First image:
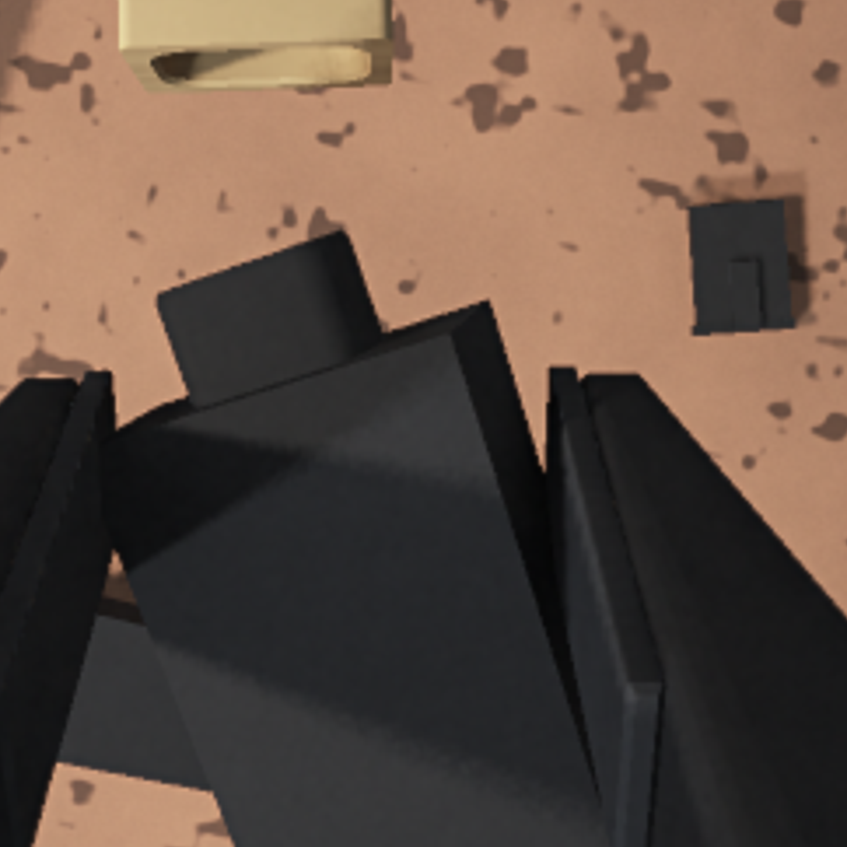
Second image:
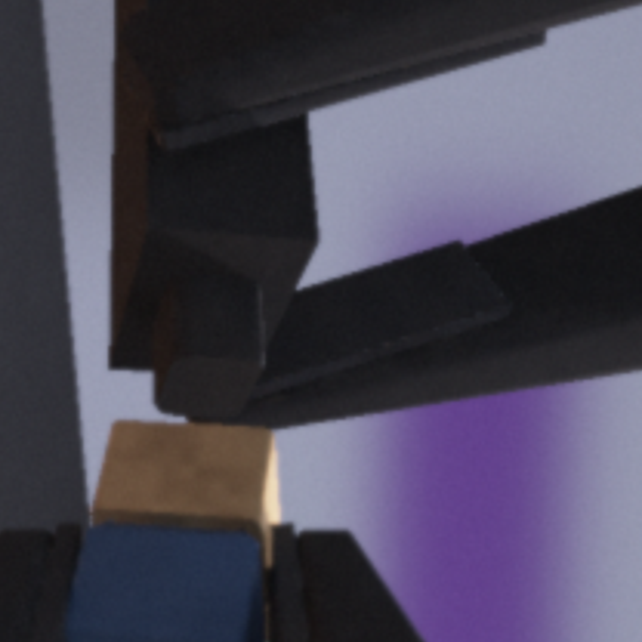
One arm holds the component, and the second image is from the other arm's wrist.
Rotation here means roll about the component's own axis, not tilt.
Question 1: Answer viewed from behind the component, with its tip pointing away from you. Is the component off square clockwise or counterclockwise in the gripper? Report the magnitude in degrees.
counterclockwise, 15 deg
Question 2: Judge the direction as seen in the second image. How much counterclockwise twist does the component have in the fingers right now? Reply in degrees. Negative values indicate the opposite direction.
-15
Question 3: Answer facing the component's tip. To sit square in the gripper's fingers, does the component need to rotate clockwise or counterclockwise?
counterclockwise
